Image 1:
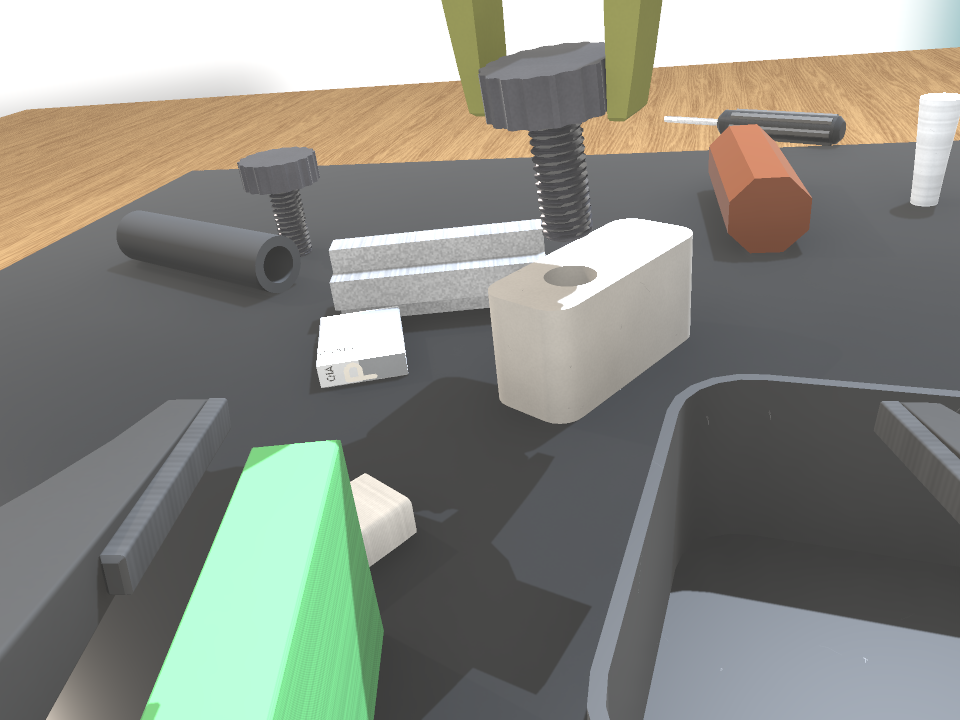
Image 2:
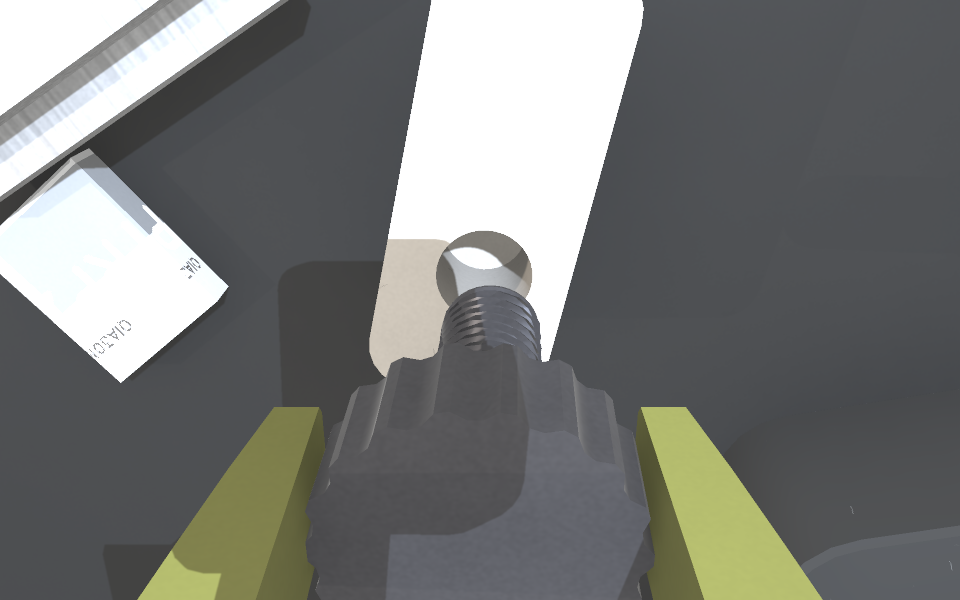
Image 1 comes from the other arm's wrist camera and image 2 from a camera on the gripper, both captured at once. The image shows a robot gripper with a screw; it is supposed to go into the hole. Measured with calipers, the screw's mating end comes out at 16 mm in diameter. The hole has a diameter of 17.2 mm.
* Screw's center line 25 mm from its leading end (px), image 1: [558, 152]
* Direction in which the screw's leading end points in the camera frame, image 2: [0.04, -0.46, 0.89]

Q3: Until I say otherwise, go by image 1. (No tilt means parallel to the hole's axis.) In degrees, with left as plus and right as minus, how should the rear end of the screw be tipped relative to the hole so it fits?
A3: -4°

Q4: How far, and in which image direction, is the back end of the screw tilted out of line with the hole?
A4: 4° to the left
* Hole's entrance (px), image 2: [484, 276]
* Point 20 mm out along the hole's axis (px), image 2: [483, 322]
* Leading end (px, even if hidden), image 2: [491, 326]
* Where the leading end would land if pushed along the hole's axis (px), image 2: [491, 289]
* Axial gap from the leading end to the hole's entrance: 15.8 mm
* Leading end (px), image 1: [568, 231]

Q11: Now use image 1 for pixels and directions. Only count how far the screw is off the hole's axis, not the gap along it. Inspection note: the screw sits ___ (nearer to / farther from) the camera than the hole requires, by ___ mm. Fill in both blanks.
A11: Nearer to, 2.9 mm

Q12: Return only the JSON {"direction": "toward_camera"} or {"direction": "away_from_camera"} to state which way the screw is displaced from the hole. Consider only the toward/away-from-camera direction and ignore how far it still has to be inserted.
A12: {"direction": "toward_camera"}
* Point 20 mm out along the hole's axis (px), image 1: [567, 215]
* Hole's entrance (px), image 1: [570, 275]
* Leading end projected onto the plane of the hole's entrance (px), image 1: [570, 279]

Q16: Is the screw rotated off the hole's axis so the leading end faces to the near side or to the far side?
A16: Far side
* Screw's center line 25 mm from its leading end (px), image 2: [485, 417]
